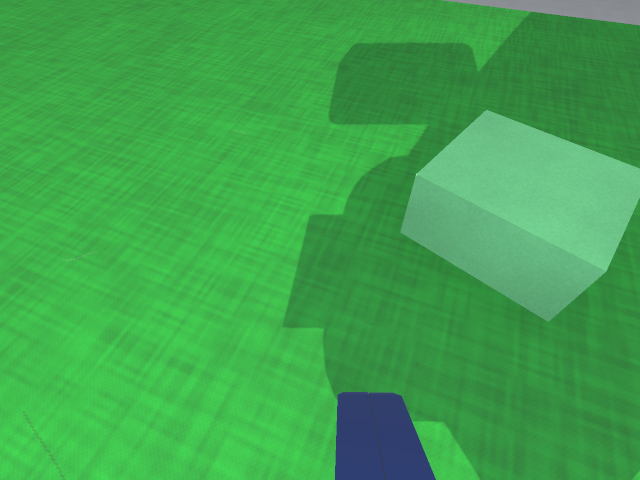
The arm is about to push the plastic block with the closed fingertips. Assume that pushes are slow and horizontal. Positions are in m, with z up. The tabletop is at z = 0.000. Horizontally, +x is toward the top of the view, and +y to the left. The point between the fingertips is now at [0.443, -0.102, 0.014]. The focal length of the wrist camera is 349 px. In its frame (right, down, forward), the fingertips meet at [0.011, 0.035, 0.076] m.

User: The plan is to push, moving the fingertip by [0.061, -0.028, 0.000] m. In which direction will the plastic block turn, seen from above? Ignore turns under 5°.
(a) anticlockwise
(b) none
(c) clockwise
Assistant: c

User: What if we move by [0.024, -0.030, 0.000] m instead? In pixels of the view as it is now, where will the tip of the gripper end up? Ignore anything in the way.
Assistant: [476, 301]

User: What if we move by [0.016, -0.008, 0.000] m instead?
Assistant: [393, 330]

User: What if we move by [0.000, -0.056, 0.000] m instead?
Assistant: [626, 400]

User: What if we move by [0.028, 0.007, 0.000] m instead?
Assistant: [331, 290]

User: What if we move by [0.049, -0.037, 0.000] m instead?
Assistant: [474, 231]
